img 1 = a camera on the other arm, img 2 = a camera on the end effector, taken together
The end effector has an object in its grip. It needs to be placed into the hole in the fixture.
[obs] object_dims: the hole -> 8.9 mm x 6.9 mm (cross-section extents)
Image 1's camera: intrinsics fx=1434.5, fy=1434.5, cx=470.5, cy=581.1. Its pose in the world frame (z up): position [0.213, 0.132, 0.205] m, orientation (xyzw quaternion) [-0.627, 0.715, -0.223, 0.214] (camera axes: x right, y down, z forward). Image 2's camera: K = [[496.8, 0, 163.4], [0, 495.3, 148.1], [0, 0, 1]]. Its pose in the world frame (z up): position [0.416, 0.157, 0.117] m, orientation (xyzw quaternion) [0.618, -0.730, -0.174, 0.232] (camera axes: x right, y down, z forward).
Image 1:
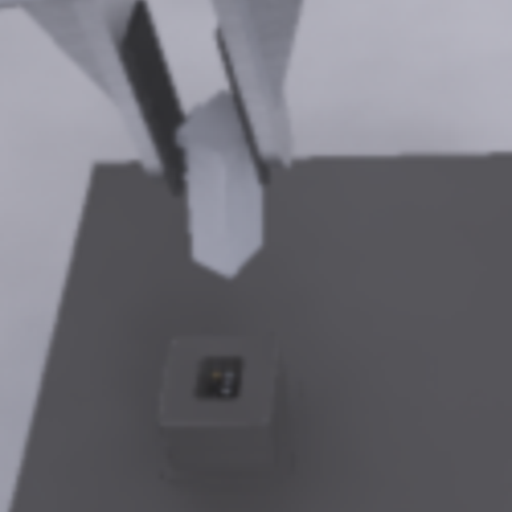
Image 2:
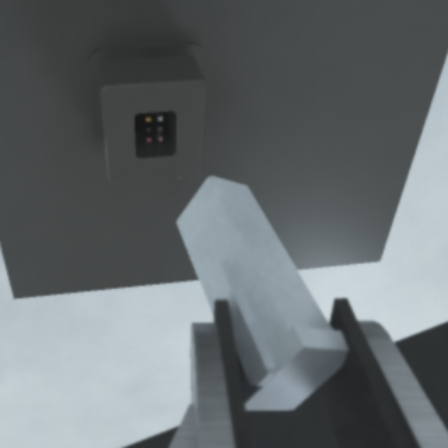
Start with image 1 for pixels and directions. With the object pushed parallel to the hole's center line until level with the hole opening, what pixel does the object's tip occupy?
(251, 363)

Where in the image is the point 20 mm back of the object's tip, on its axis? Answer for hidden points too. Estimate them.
(222, 143)

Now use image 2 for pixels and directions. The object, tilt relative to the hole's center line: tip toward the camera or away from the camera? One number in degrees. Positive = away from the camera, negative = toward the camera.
-6.8

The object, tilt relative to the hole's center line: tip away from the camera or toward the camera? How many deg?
toward, 6.8°

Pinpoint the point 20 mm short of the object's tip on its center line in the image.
(280, 344)

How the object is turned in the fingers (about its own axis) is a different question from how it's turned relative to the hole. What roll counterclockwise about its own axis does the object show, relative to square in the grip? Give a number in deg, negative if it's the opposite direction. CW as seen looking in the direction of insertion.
-30.6

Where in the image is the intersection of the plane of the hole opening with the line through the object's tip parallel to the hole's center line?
(183, 118)

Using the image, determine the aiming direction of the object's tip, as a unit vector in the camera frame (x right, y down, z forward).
[-0.26, -0.60, 0.76]

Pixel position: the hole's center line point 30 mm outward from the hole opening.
(184, 268)

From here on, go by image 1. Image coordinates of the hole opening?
(219, 377)

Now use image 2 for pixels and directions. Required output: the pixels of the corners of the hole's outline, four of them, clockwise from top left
(133, 113), (176, 110), (176, 155), (135, 158)

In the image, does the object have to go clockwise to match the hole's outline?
No.

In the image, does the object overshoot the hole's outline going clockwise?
Yes.

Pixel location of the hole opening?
(155, 135)

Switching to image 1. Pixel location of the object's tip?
(228, 251)

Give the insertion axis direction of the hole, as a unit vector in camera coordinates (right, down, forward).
[0.03, 0.59, 0.81]

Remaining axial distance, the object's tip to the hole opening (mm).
22 mm

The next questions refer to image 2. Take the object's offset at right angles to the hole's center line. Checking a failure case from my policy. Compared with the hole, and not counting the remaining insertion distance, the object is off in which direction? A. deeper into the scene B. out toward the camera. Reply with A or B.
B

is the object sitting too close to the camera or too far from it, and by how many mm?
too close to the camera, 2 mm

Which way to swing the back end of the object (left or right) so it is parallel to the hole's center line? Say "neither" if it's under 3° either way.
left

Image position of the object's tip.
(211, 203)

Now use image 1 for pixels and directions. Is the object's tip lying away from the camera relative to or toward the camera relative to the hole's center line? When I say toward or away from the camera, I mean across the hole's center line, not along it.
away

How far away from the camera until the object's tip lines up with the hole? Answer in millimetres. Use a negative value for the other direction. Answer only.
-2
